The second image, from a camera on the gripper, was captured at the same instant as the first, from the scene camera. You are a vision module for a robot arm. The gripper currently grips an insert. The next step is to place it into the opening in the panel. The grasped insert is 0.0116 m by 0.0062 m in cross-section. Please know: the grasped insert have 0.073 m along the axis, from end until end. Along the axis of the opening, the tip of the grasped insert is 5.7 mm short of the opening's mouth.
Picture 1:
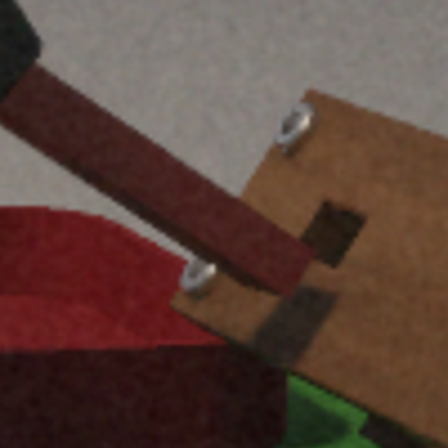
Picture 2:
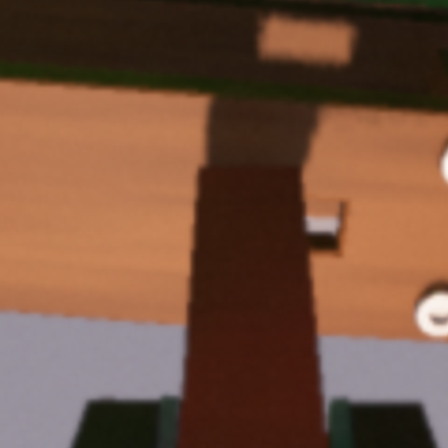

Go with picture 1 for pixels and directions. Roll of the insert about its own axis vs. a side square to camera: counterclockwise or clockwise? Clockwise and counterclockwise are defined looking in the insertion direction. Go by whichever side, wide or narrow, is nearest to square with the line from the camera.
Counterclockwise

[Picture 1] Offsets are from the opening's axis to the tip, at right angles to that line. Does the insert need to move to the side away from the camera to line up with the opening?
Yes

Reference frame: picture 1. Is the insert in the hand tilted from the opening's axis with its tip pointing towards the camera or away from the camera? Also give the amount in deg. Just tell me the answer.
0 degrees

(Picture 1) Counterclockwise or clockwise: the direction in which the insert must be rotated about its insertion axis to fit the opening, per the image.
clockwise

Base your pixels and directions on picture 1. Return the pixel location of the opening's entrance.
(327, 232)

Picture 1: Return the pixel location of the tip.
(279, 269)

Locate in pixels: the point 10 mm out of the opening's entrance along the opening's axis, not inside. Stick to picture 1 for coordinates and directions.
(264, 189)

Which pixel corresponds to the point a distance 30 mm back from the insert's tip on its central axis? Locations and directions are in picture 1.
(79, 135)

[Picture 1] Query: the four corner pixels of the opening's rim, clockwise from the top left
(320, 198), (366, 217), (334, 268), (289, 247)

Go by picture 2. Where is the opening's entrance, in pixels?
(291, 224)

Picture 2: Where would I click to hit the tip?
(249, 190)

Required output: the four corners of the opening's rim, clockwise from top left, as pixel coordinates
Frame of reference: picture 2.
(242, 195), (345, 202), (338, 253), (237, 246)

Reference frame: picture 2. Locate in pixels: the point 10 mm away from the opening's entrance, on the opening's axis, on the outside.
(294, 266)

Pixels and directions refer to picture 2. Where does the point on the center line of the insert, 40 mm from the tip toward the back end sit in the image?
(252, 397)

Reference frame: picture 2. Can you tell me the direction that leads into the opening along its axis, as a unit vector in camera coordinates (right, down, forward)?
[-0.02, -0.42, 0.91]

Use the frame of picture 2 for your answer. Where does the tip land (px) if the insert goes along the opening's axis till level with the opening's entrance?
(249, 168)

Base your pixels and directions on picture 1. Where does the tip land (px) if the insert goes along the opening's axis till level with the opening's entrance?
(315, 294)
